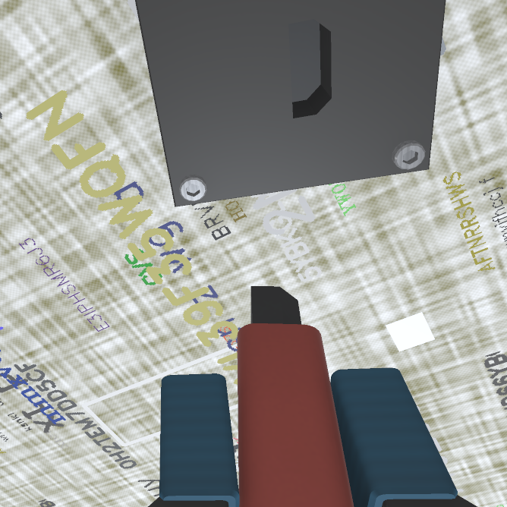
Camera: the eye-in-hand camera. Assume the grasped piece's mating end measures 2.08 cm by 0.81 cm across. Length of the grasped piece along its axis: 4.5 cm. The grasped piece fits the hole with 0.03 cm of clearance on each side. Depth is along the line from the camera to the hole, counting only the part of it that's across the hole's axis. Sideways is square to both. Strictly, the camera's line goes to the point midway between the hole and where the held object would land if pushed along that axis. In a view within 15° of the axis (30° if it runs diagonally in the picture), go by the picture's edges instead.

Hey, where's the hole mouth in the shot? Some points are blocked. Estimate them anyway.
(310, 69)

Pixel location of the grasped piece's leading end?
(272, 328)

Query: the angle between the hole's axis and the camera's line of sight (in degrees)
22

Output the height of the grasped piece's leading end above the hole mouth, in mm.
45

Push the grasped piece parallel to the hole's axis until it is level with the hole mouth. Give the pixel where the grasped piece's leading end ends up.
(243, 204)

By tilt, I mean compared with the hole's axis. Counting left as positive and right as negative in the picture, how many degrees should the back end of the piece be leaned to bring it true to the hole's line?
-6°

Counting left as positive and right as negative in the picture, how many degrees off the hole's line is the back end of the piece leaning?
6°

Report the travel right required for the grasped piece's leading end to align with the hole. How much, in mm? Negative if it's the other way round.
26

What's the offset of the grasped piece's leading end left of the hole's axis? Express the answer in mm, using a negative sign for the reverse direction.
26

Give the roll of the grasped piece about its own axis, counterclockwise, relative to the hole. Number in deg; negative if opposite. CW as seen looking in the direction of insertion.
-5

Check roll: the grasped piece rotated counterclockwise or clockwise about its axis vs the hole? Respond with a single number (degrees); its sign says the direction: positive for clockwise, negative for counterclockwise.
5

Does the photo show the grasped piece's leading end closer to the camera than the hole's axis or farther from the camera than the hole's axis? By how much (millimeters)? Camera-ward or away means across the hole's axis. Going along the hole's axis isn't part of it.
26 mm farther

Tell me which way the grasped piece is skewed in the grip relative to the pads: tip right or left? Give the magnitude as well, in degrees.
6° right
